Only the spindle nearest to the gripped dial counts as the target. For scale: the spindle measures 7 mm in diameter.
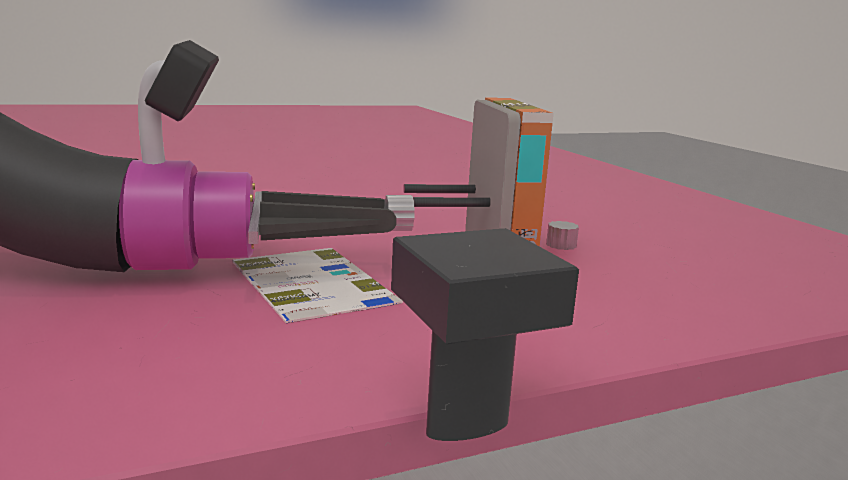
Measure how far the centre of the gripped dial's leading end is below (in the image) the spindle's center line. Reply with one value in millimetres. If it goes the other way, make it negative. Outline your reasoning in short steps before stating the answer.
Leading end at (411, 212), spindle at (413, 202)
Gap along the axis ≈ 1.4 mm
Pushed straight on, it lands at (413, 212)
Its miss has a component of 10.9 px toward the bottom of the picture
Scale that way ≈ 1.4 px/mm
Offset = 10.9 / 1.4 = 7.8 mm
Answer: 7.8
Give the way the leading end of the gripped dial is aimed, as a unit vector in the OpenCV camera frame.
[0.98, -0.01, 0.18]
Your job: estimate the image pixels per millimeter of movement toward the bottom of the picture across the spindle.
1.4
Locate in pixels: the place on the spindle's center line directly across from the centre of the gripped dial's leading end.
(411, 202)
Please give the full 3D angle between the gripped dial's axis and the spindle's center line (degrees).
1 degree
